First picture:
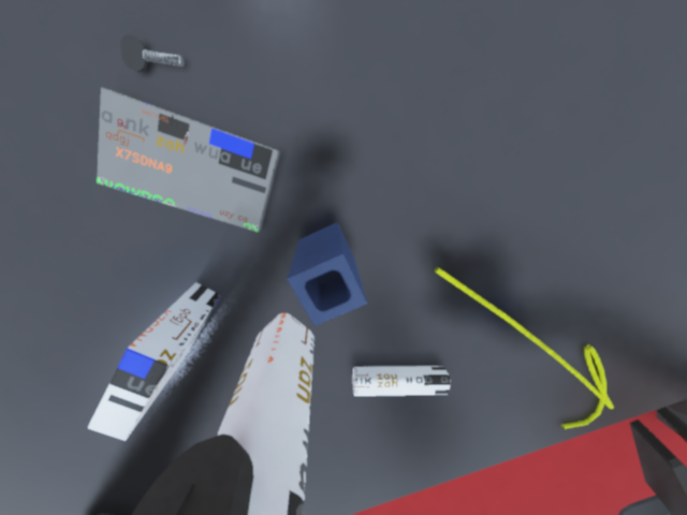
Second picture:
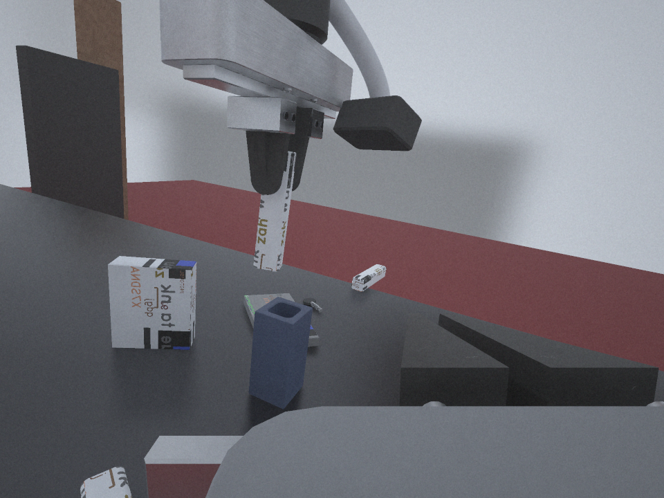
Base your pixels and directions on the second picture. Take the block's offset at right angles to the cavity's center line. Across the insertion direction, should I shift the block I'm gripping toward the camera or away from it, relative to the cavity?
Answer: I should shift it toward the camera.
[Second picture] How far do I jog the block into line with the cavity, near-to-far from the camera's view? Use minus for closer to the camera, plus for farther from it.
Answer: -10.2 mm
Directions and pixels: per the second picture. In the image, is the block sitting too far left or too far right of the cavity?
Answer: Left
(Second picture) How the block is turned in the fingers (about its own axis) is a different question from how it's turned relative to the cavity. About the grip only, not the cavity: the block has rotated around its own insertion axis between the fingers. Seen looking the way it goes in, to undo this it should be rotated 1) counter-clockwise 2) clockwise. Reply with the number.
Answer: 2
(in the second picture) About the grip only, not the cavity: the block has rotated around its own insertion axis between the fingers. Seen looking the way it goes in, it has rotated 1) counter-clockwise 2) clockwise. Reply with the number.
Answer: 1
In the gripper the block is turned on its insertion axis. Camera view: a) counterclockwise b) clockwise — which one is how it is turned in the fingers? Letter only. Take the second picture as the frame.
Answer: a
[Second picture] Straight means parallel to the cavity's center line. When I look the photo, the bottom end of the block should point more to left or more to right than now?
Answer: right
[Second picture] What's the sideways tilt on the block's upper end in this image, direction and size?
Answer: Right, 2°
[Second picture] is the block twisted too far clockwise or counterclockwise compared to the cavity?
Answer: counterclockwise
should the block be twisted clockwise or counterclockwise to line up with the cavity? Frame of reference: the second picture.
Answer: clockwise
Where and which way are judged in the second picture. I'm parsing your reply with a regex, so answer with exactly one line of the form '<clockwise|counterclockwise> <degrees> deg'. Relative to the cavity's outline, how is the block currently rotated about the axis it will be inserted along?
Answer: counterclockwise 20 deg
